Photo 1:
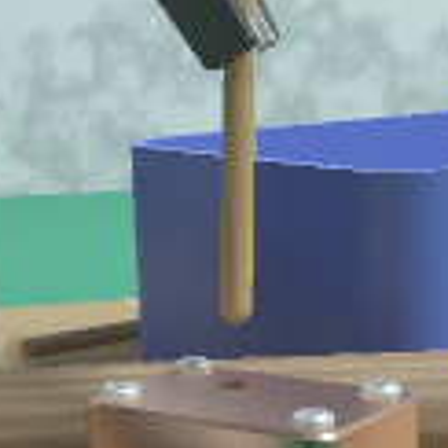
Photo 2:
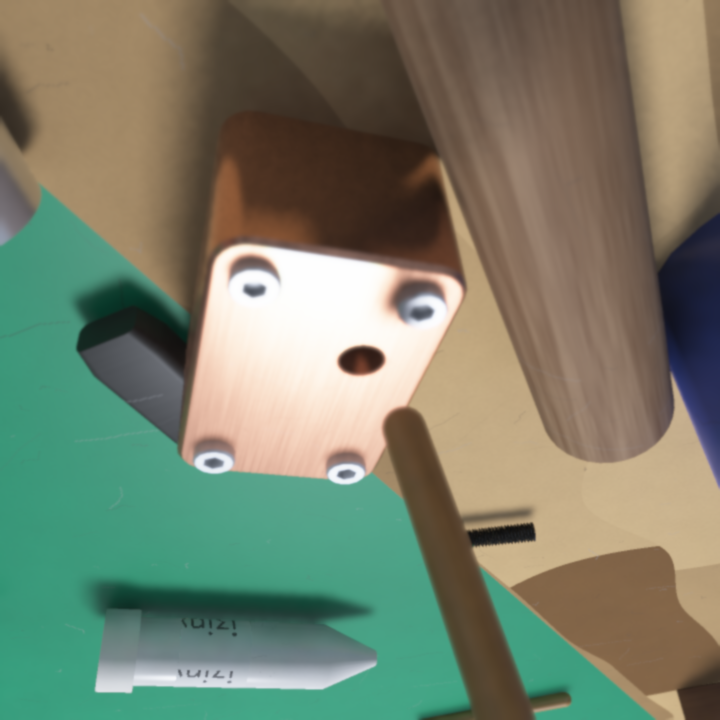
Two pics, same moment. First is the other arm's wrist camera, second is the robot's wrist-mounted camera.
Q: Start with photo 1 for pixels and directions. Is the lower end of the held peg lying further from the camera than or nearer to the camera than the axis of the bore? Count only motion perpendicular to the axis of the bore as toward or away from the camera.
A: Further
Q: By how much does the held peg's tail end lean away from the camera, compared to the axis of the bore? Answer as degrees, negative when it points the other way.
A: 10
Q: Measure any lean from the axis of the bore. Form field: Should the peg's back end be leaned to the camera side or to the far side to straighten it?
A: The back end should be leaned 10° to the camera side.
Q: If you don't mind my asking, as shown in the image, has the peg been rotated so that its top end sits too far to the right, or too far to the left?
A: Its top end sits 3° too far to the right.
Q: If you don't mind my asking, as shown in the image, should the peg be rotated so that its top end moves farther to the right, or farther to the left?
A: Its top end should move 3° farther to the left.
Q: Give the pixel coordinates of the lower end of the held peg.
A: (235, 324)
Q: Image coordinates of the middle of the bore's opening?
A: (237, 384)
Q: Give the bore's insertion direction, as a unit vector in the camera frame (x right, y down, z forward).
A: [0.04, 0.96, 0.26]
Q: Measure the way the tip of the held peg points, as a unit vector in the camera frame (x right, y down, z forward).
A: [-0.01, 1.00, 0.10]
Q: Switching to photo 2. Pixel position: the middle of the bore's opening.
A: (361, 360)
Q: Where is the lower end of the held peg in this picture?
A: (398, 411)
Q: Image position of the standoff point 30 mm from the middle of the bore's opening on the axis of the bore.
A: (380, 574)
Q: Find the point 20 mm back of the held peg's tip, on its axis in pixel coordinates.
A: (448, 556)
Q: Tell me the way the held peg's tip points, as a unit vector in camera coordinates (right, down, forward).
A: [-0.24, -0.74, 0.63]
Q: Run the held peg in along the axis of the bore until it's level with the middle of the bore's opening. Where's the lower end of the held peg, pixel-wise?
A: (390, 352)
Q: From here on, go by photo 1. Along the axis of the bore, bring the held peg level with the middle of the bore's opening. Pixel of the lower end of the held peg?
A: (237, 379)
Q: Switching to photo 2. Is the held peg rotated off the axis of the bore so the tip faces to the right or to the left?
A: Left
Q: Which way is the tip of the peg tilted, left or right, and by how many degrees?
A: Left, 10 degrees
